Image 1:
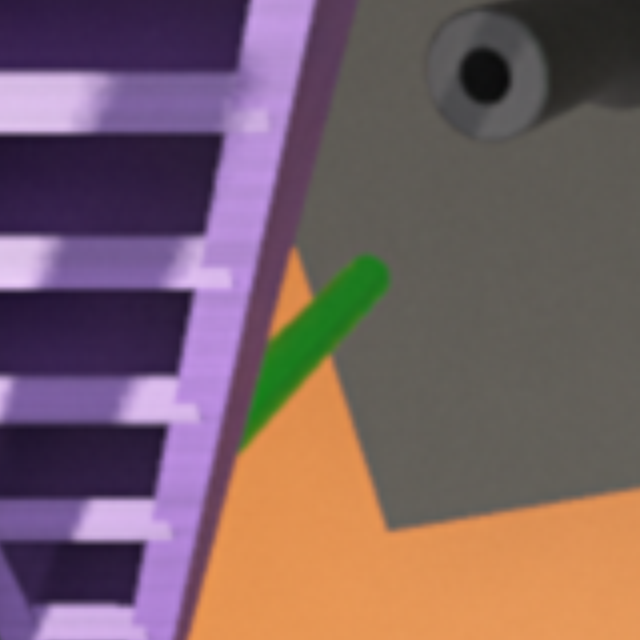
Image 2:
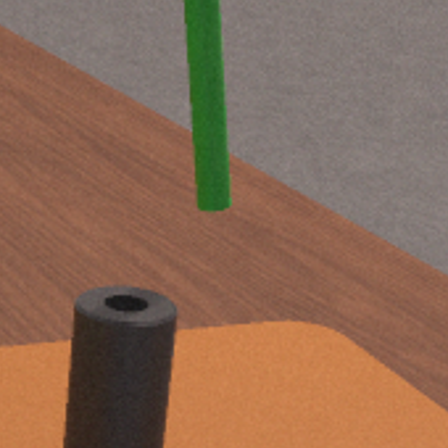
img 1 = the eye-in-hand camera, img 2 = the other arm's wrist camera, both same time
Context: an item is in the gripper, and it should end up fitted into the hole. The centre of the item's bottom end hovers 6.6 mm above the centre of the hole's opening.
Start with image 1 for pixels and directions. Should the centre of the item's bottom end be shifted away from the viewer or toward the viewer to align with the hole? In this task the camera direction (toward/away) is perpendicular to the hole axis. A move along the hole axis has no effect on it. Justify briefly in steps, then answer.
Image 1: tip at [368, 276], hole at [485, 76]
Image 2: tip at [214, 205], hole at [126, 303]
Let g be the gap along the axis, d the offset away from image 1's camera, and s the offset downward in image 1
s ≈ 11.3 mm
In image 1 it looks 16.9 mm out along the axis: 0.33 g + 0.94 d - 0.08 s = 16.9
In image 2 it looks 12.7 mm out along the axis: 0.93 g + 0.17 d + 0.32 s = 12.7
Solving: g = 6.7 mm, d = 16.6 mm
=> toward
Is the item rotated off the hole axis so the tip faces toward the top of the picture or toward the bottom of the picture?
up
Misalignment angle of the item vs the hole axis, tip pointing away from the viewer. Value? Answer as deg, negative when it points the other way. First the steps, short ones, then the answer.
If it were straight, the item would be seen about 25° from end-on
It's seen about 17° from end-on
Its tail end leans 25 - 17 = 8° toward the viewer, so its tip points away from the viewer
=> 8
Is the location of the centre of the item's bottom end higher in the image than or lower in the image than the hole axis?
lower
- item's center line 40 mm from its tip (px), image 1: [260, 388]
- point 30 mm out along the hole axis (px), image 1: [366, 120]
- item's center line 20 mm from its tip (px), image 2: [204, 42]
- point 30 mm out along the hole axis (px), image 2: [150, 42]
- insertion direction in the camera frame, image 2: [-0.05, 0.91, 0.41]
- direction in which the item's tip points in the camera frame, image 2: [0.11, 0.91, 0.40]
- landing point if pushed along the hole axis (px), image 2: [208, 257]
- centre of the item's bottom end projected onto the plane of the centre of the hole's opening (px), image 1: [393, 262]
